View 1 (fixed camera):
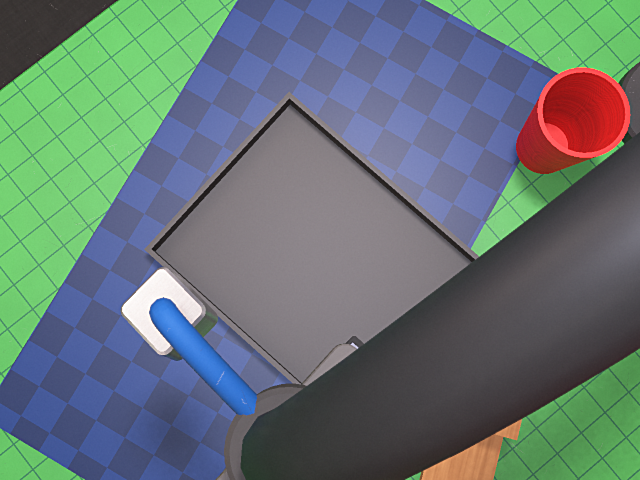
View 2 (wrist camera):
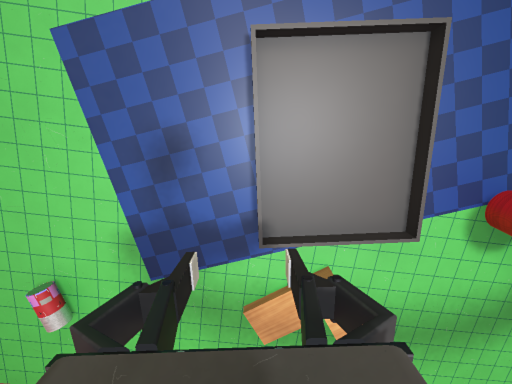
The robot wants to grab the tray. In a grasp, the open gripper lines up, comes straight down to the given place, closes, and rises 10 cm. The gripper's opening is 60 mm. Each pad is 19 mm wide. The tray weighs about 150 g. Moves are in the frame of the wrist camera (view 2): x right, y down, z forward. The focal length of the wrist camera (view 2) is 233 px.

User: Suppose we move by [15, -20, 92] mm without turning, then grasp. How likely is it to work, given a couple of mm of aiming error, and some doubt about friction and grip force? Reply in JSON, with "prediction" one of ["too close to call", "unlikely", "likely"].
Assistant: {"prediction": "likely"}
